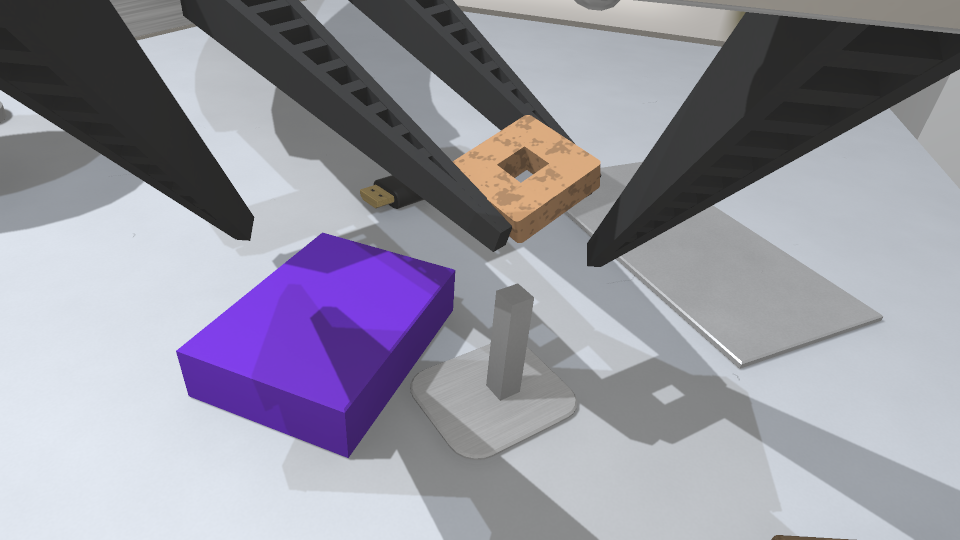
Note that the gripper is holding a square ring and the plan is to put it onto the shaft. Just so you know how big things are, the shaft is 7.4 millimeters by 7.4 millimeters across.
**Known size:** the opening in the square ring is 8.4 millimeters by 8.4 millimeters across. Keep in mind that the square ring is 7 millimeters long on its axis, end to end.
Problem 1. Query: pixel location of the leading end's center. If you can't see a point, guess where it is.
(525, 187)

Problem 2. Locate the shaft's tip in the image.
(515, 294)

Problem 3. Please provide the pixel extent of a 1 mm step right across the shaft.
3.7

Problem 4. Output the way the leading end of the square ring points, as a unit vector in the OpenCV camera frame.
[0.13, 0.60, 0.79]

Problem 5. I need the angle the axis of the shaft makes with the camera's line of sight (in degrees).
54

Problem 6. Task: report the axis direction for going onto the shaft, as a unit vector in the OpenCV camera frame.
[-0.07, 0.82, 0.56]

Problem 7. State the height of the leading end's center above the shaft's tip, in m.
0.0332

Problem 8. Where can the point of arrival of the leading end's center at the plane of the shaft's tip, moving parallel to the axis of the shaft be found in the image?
(511, 299)

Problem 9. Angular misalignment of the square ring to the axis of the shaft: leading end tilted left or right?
right

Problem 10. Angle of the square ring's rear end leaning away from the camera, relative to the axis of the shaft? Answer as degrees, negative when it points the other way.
-19

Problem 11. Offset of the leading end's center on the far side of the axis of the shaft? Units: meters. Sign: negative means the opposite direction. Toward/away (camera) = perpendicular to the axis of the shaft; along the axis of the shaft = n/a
-0.0029

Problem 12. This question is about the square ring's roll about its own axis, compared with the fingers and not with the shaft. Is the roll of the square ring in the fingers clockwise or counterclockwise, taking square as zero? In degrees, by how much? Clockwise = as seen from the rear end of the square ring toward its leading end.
5° clockwise

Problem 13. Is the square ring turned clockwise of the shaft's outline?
No.
